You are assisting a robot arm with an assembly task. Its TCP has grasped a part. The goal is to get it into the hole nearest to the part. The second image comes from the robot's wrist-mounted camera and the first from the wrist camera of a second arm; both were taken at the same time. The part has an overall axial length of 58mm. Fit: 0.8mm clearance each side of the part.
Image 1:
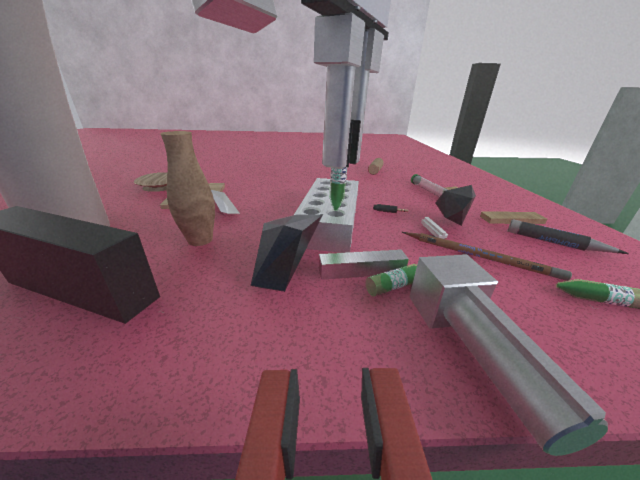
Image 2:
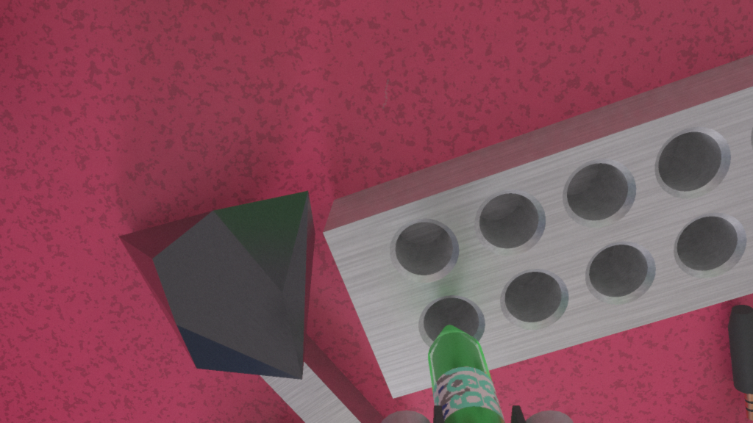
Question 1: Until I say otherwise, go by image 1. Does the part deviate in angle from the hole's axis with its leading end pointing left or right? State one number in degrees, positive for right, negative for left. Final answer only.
-1
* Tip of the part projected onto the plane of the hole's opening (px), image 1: [335, 213]

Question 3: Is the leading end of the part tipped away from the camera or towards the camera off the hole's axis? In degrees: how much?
1° towards

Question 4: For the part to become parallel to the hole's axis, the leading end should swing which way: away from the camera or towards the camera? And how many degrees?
1° away

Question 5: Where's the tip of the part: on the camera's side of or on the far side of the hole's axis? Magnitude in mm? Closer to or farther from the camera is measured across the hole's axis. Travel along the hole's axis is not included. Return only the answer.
0.8 mm to the camera's side

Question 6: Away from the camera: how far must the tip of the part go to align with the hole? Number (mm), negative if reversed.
0.8
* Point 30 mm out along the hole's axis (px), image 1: [337, 183]
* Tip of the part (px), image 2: [449, 330]
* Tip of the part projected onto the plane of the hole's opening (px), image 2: [448, 325]
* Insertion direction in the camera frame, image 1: [-0.02, 0.87, 0.49]
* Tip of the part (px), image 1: [335, 210]
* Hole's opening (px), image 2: [451, 325]
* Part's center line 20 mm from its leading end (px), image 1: [337, 190]
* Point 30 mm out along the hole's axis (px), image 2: [462, 386]
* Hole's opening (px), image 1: [335, 212]

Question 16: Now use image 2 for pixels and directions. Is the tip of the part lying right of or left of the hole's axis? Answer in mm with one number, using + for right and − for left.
-0.9

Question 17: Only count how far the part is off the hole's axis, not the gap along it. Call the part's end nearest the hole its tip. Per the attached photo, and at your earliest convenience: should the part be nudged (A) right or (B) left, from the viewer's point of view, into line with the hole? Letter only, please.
A
